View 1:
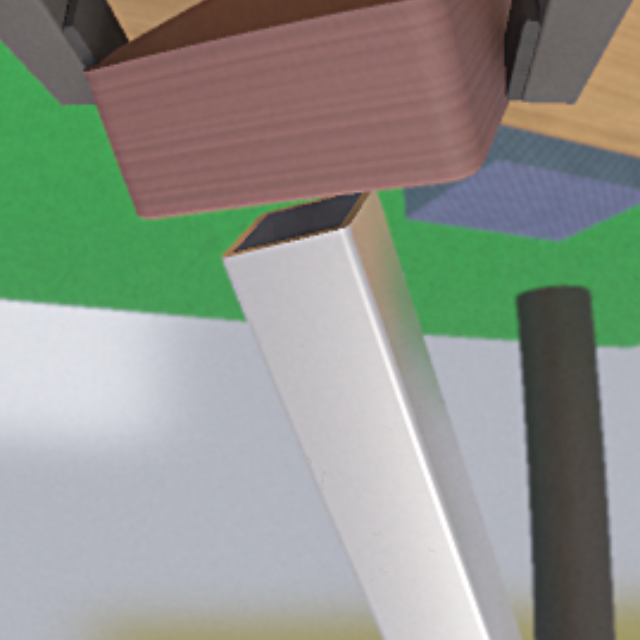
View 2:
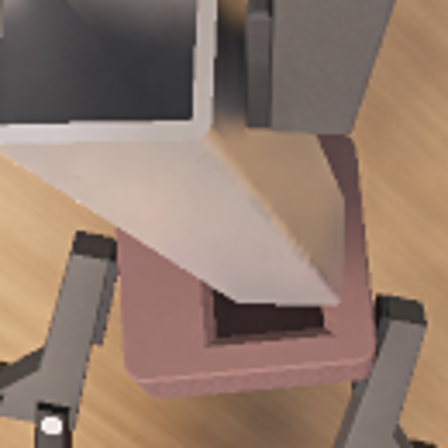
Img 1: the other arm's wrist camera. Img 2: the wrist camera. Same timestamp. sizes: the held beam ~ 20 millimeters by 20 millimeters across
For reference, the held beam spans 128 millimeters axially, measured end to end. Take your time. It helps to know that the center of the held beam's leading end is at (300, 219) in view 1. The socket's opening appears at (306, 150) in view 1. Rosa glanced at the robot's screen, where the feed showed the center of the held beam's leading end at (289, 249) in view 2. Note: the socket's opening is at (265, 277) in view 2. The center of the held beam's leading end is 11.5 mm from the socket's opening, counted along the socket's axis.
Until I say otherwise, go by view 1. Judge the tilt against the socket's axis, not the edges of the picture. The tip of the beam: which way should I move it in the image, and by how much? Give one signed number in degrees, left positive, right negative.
-2°
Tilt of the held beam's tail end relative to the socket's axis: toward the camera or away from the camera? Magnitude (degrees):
Toward, 8°
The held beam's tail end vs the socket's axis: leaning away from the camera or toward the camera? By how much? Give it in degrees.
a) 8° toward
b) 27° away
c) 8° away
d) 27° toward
a
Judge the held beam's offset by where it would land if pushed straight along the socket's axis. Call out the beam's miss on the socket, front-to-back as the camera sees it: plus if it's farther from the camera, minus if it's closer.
+4 mm
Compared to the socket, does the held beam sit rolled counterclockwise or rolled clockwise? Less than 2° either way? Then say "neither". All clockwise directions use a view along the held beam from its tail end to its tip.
Clockwise
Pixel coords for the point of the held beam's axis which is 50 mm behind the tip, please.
(399, 489)
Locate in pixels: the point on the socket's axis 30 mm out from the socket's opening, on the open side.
(361, 328)
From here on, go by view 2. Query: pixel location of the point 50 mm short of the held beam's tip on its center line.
(245, 198)
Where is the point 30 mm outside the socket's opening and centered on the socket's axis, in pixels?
(254, 234)
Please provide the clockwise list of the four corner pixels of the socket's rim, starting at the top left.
(207, 231), (314, 220), (324, 325), (215, 336)
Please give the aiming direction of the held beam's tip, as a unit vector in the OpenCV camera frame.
[0.10, 0.05, 0.99]
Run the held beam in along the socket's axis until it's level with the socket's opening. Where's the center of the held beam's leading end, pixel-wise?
(291, 265)
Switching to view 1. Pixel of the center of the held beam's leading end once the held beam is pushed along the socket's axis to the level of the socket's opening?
(278, 149)
